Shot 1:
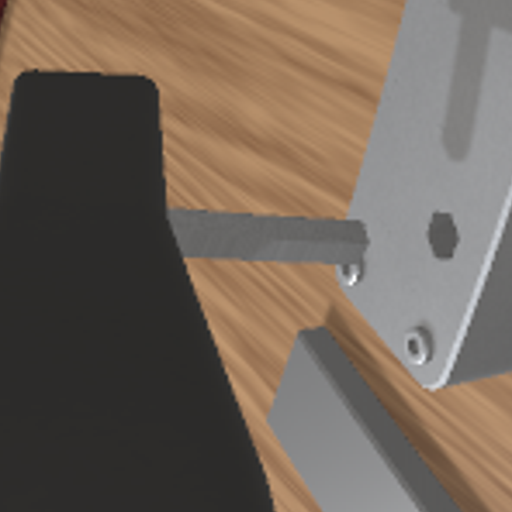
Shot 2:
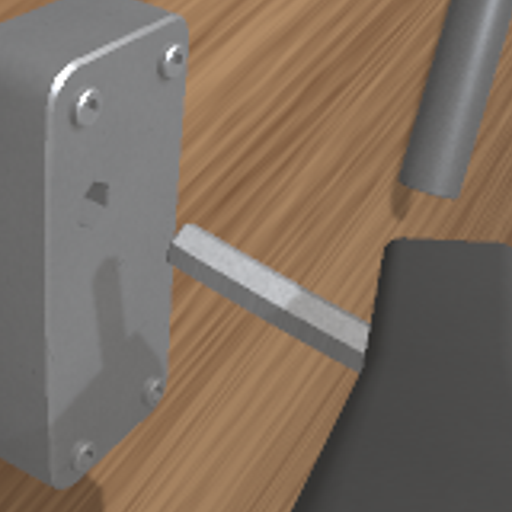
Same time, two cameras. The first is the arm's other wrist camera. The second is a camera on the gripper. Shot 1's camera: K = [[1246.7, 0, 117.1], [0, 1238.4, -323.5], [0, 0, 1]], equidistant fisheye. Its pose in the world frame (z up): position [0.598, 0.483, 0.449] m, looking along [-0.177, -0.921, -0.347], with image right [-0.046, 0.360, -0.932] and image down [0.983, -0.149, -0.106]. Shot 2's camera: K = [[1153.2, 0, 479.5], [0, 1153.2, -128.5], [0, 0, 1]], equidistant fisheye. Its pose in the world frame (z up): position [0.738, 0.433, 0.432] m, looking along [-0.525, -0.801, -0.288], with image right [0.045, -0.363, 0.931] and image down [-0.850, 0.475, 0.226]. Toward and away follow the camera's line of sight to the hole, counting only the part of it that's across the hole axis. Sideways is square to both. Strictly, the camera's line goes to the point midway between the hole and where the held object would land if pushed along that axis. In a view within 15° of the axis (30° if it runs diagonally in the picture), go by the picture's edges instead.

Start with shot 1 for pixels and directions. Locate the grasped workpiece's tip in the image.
[355, 242]
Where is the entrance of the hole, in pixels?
[442, 235]
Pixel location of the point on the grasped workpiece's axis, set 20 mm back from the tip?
[202, 233]
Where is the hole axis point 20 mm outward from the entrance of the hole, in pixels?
[292, 255]
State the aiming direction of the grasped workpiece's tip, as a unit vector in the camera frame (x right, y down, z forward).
[0.89, 0.27, 0.38]
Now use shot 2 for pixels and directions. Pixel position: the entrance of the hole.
[93, 204]
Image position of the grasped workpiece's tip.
[179, 241]
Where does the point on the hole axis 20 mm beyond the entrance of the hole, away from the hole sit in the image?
[238, 266]
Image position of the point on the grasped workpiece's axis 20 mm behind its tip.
[329, 329]
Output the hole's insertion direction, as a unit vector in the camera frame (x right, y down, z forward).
[-0.93, -0.23, 0.29]
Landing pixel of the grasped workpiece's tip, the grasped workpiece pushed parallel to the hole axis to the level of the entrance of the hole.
[96, 206]
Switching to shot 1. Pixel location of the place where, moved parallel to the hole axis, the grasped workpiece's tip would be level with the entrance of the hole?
[441, 230]
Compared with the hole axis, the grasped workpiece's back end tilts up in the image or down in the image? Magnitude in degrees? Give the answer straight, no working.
Up, 7°
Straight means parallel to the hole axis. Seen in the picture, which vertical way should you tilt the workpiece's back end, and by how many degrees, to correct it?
Down, 7°
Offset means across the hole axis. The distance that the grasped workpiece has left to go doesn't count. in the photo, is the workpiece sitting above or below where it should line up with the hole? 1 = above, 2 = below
1
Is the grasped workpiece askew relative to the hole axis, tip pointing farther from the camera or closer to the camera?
Farther
